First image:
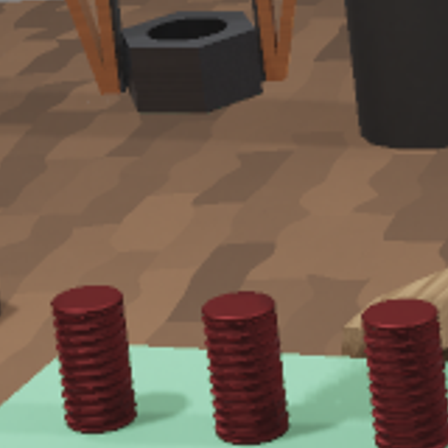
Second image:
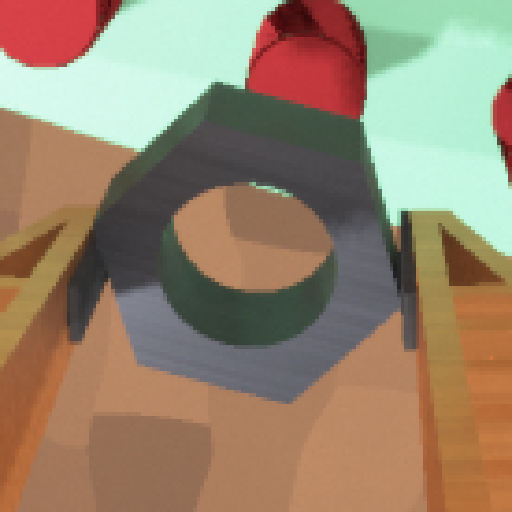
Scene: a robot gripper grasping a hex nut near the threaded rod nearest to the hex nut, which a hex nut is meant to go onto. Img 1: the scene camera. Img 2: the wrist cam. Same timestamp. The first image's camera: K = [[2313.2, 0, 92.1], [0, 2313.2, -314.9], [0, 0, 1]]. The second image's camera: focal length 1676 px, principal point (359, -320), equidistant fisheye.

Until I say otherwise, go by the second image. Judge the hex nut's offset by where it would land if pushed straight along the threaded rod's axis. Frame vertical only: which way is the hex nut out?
Toward the bottom
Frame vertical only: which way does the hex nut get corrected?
Toward the top
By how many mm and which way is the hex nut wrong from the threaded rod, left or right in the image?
3.5 mm left
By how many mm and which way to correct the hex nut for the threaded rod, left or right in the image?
3.5 mm right
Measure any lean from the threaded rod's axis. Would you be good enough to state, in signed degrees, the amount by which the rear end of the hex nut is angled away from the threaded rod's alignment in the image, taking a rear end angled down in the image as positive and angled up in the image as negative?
+2.1°
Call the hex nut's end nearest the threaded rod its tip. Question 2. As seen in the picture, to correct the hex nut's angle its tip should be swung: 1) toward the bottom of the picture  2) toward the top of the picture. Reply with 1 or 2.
1
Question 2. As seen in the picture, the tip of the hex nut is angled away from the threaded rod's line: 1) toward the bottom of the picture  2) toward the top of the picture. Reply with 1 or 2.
2
